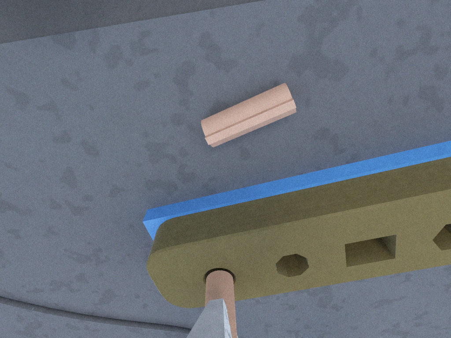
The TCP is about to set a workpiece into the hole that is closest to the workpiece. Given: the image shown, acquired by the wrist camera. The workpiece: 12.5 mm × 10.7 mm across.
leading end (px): (219, 280)
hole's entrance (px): (219, 279)
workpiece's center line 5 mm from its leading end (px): (219, 290)
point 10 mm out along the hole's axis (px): (218, 302)
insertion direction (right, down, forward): [0.00, -0.50, 0.87]
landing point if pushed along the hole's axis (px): (219, 279)
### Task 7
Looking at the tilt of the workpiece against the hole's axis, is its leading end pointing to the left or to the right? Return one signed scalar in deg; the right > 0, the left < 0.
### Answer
-1
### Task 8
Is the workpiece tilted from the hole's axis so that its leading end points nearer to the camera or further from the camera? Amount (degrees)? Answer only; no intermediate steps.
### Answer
5° further
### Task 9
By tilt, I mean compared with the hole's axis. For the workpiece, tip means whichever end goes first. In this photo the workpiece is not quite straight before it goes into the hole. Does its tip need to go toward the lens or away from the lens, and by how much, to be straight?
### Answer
Toward the lens, 5°
